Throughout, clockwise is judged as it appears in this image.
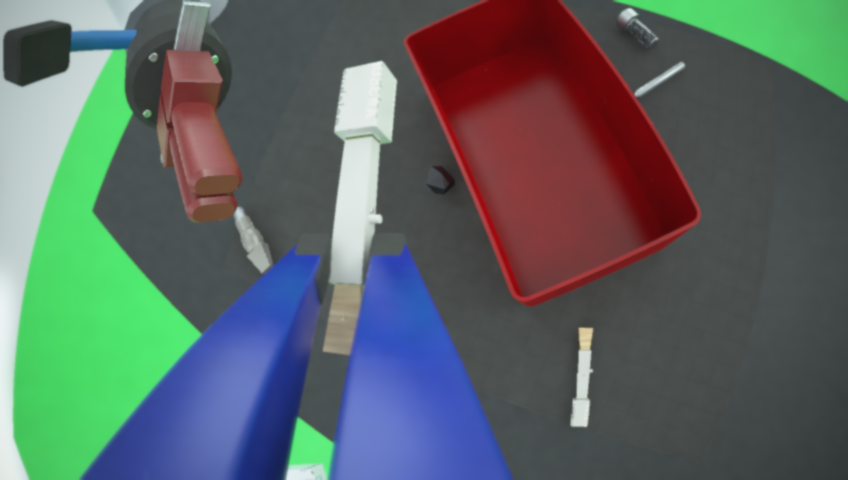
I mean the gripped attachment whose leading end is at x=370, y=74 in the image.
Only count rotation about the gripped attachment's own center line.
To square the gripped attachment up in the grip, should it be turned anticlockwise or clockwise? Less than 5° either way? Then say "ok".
Clockwise
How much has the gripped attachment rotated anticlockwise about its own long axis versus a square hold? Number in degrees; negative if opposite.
19
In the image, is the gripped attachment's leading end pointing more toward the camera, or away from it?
Away
